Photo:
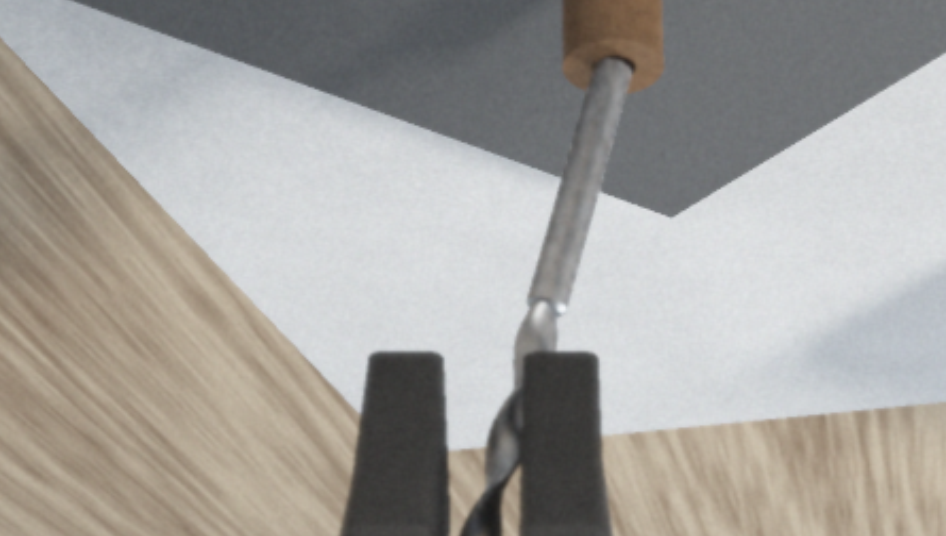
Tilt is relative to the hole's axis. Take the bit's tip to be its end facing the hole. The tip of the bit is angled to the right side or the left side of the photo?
It is angled to the right side.

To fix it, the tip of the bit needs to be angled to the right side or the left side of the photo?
It needs to be angled to the left side.

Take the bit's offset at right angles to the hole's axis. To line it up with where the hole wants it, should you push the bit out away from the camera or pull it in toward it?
Push out

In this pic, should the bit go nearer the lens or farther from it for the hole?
Farther
